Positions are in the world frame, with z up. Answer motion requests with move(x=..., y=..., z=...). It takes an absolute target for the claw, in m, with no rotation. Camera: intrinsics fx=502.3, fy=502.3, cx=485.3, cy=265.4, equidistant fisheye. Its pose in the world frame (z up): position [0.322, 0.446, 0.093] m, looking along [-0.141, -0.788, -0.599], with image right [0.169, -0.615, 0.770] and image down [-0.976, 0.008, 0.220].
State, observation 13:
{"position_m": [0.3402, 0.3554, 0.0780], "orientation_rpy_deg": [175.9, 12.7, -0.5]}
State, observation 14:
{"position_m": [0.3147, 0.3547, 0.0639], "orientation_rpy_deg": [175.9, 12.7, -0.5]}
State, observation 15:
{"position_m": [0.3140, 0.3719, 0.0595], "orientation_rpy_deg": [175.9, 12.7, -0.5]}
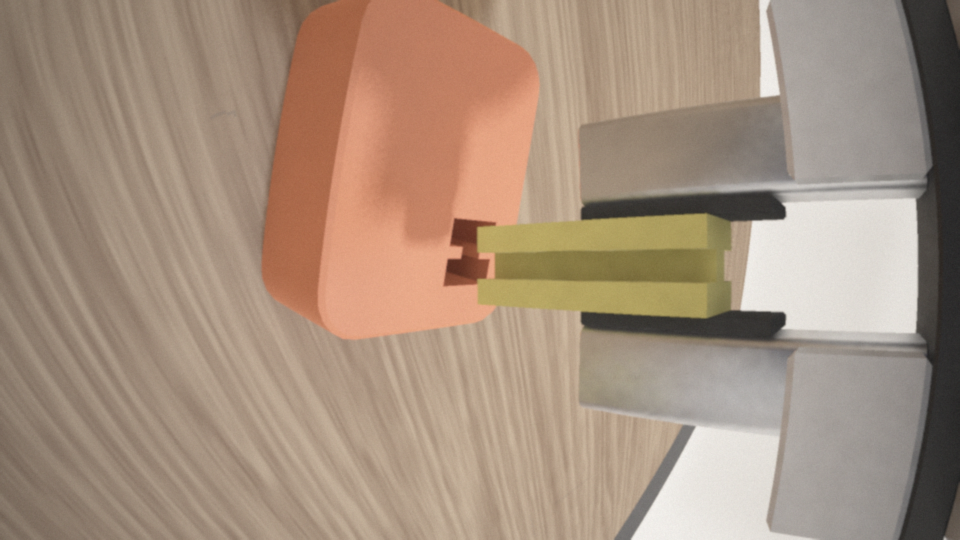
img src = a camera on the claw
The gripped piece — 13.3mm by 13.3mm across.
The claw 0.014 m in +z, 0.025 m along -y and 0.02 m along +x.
move(x=0.3340, y=0.3469, z=0.0735)
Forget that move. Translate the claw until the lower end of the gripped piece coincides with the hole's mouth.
move(x=0.3125, y=0.3575, z=0.0400)
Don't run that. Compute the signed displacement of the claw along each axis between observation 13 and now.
[-0.0262, 0.0165, -0.0185]
